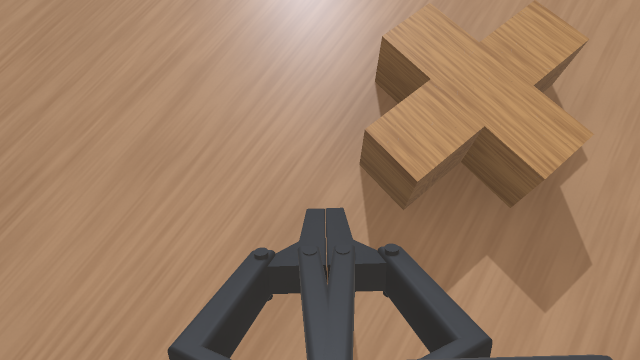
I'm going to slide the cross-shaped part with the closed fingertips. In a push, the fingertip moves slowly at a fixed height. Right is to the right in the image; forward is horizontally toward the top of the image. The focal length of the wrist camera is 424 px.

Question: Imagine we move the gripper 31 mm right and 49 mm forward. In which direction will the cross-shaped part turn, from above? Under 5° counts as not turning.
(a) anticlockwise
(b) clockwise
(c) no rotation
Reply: b

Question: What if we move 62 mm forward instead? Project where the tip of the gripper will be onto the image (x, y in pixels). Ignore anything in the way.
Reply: (324, 86)
